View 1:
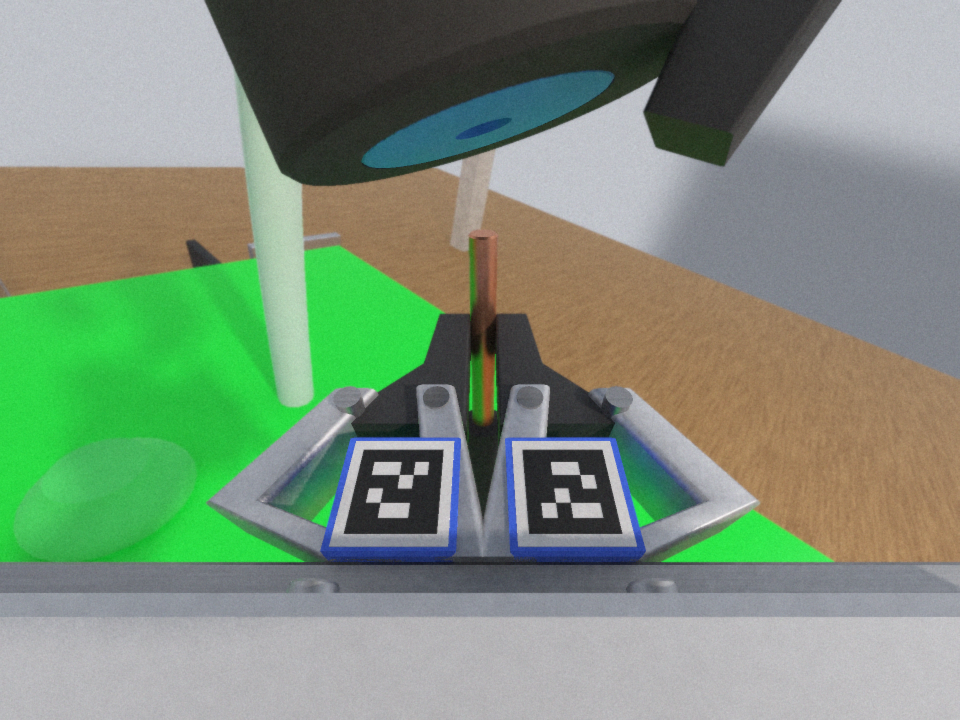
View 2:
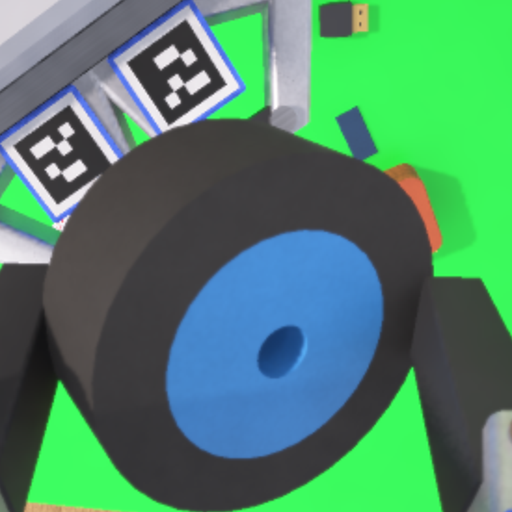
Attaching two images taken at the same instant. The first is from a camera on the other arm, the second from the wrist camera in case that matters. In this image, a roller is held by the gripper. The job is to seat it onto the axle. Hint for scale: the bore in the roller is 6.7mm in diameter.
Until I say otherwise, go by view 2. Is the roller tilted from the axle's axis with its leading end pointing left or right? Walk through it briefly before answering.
Leading end at [209, 291]
10 mm back along its center line: [248, 324]
If it were straight, that would be at [221, 326]
The difference has a component of 26.5 px right
At about 8.43 px/mm, that's 26.5 / 8.43 = 3.1 mm
Its tail end leans asin(3.1 / 10) = 18° that way, so its leading end points left
Answer: Left

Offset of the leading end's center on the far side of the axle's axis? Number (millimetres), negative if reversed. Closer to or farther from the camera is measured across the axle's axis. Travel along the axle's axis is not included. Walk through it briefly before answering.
View 2: leading end at [209, 291], axle at [273, 351]
View 1: leading end at [483, 129], axle at [483, 233]
Let g be the gap along the axis, d the offset away from view 2's camera, and s the offset to the right in view 2
s ≈ -5.5 mm
In view 2 it looks -10.4 mm out along the axis: 0.52 g + 0.85 d + 0.04 s = -10.4
In view 1 it looks 11.1 mm out along the axis: 0.96 g + 0.28 d + 0.06 s = 11.1
Solving: g = 18.7 mm, d = -23.4 mm
Answer: -23.4

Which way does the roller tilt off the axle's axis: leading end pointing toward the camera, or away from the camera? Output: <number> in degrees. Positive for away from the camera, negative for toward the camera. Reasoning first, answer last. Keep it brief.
Leading end at [209, 291]
10 mm back along its center line: [248, 324]
If it were straight, that would be at [221, 326]
The difference has a component of 11.0 px away from the camera
At about 7.41 px/mm, that's 11.0 / 7.41 = 1.5 mm
Its tail end leans asin(1.5 / 10) = 9° that way, so its leading end points toward the camera
Answer: -9
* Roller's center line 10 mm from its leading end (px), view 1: [457, 20]
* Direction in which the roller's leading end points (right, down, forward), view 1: [0.27, 0.89, 0.37]
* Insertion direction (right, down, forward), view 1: [0.00, 0.81, 0.58]
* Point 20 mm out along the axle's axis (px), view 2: [302, 416]
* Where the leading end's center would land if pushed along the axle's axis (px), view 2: [193, 242]
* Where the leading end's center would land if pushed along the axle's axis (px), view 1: [483, 285]

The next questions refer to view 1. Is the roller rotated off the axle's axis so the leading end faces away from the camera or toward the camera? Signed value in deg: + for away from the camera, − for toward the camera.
-13

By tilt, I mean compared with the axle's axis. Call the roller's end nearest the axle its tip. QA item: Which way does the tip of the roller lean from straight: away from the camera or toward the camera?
The tip leans 13° toward the camera.
